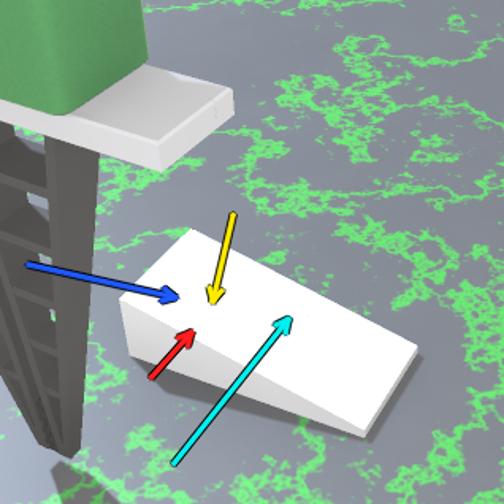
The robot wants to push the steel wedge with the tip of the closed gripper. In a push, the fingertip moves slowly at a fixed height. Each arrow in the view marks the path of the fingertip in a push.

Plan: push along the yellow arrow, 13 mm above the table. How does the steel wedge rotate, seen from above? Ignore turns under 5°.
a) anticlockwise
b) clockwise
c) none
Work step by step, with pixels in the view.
The push goes from (233, 214) to (212, 301).
In the view, it goes mostly down.
The center of mass is at (243, 326). Projected to the push's height, it's at (242, 312).
The push's line passes left of the center of mass.
Pushing down, left of the center of mass, turns it counterclockwise.
Answer: a
